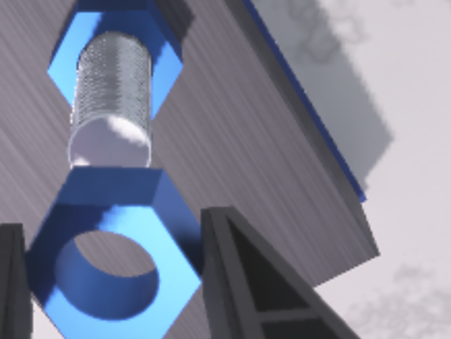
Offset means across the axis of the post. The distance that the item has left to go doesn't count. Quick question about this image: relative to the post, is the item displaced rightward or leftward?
It's displaced rightward.
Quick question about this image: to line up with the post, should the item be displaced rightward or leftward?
It should be displaced leftward.
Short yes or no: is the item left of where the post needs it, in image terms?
No
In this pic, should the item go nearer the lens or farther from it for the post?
Nearer
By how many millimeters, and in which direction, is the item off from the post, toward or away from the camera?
3.9 mm away from the camera
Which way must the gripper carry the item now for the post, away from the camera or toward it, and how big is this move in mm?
Toward the camera, 3.9 mm.
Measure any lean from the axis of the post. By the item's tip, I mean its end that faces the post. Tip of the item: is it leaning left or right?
Right.
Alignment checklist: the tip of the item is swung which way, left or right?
right
